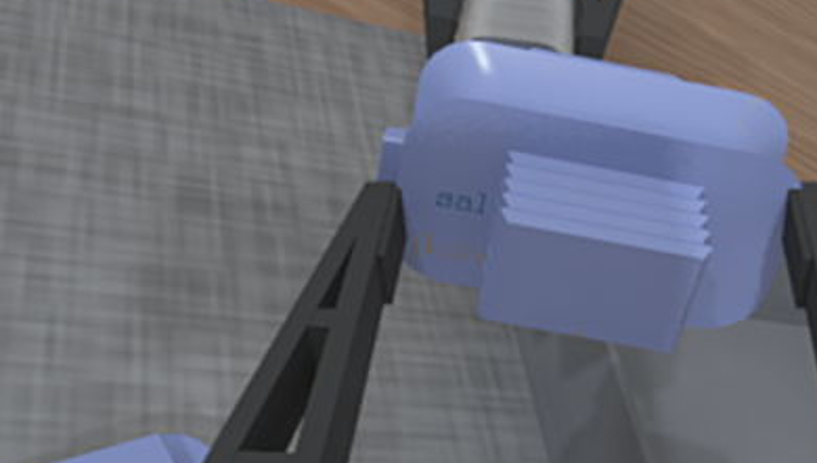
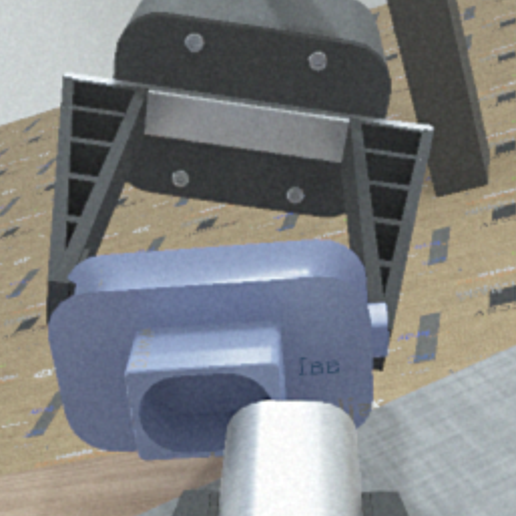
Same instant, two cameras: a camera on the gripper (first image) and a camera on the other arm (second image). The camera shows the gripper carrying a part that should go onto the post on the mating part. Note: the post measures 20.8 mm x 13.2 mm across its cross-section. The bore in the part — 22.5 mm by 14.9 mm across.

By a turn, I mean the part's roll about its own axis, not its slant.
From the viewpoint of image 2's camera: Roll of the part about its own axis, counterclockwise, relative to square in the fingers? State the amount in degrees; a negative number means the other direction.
+13.1
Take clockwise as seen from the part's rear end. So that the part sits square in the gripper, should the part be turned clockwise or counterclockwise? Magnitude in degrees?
counterclockwise, 13.1°
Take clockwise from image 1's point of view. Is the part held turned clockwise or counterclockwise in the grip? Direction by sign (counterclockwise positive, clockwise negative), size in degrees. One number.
-13.1
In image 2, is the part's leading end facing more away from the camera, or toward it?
toward
